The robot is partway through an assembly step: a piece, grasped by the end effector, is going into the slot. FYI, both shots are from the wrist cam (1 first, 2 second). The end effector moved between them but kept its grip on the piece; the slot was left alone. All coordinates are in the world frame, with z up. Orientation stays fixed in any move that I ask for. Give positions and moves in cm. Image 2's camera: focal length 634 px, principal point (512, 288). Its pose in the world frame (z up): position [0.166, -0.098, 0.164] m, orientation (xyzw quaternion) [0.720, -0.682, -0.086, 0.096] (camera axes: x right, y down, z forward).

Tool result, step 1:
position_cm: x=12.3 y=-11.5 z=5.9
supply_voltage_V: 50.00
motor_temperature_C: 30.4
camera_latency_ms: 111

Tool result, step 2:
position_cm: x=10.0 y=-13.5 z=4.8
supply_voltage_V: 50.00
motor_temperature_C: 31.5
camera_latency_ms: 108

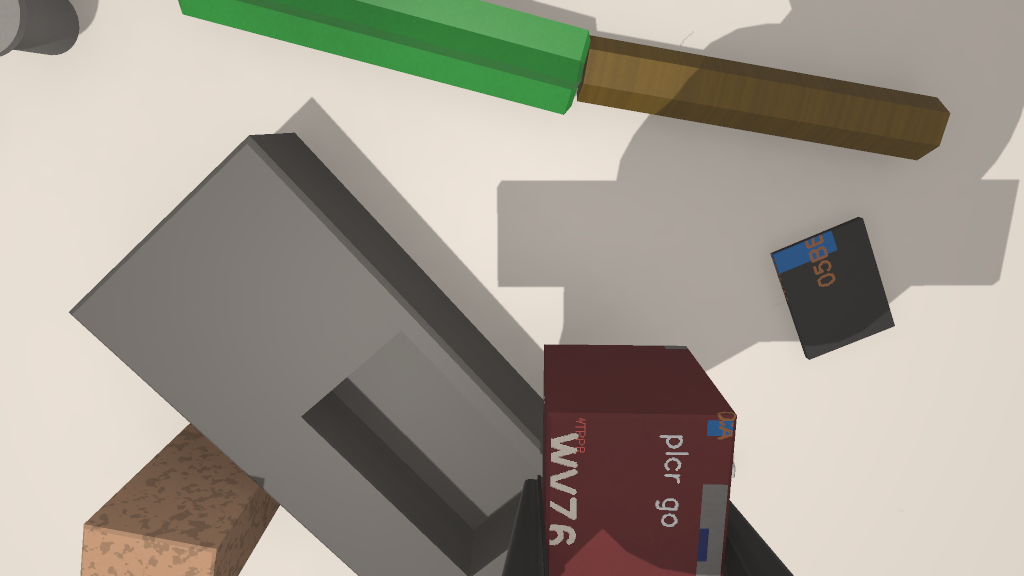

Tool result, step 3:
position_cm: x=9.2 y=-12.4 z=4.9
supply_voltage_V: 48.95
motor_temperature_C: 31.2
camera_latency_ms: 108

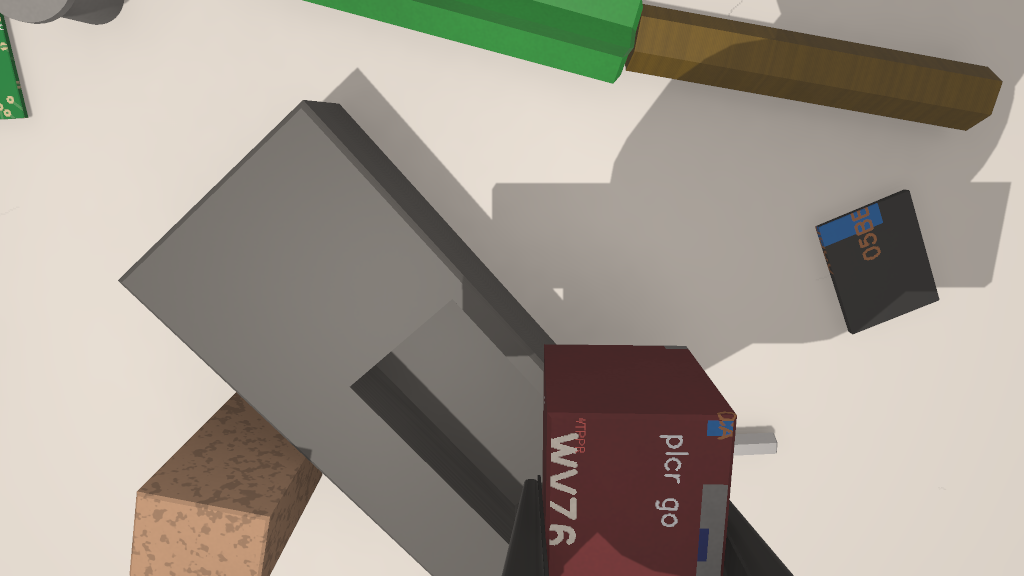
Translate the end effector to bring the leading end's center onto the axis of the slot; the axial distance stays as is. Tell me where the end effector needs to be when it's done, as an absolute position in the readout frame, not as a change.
x=9.6 y=-9.5 z=4.9
